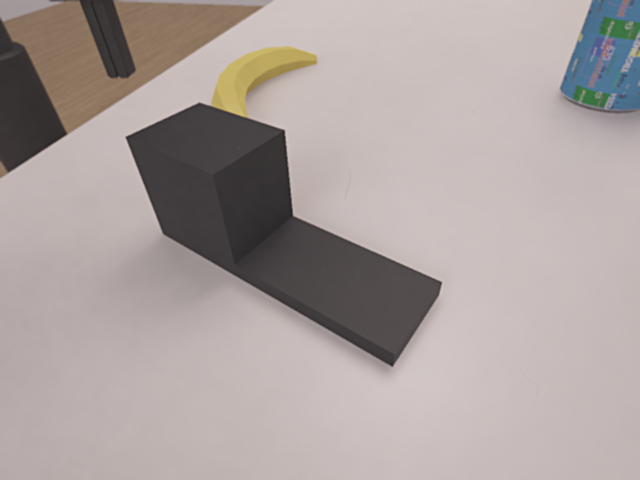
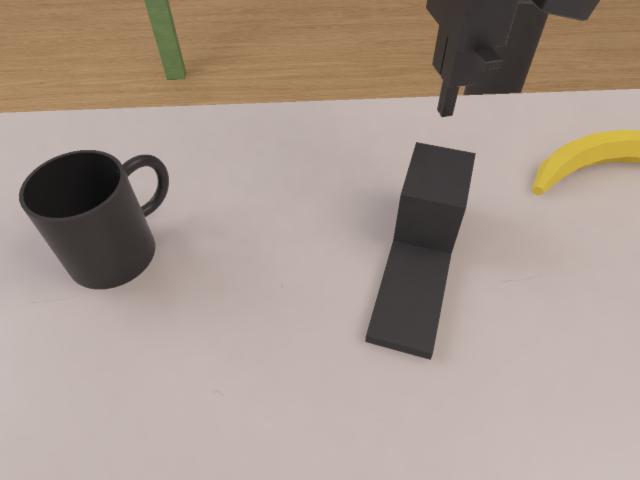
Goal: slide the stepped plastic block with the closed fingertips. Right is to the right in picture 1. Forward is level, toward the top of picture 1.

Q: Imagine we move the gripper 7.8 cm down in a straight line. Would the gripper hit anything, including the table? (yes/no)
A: yes
